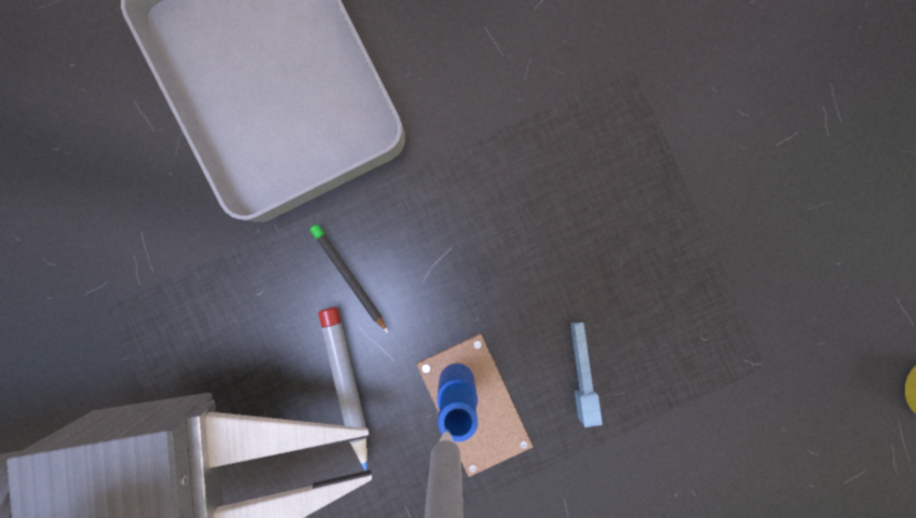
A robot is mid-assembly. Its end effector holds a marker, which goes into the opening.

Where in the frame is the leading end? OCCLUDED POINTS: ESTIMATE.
(446, 430)
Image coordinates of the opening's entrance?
(458, 422)
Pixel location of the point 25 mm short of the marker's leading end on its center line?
(445, 456)
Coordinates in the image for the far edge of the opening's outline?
(458, 436)
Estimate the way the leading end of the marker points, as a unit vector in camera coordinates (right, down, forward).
[-0.02, -0.01, 1.00]
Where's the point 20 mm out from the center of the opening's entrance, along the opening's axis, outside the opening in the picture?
(458, 441)
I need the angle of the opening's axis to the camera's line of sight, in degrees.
25.0
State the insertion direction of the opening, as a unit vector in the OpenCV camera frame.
[-0.02, -0.01, 1.00]
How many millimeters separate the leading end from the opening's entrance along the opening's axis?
8.6 mm
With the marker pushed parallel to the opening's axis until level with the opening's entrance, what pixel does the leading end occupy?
(447, 422)
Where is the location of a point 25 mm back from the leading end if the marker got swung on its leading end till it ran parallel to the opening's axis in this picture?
(445, 456)
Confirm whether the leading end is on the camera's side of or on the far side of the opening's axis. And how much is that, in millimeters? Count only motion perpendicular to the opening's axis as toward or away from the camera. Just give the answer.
0.1 mm to the far side
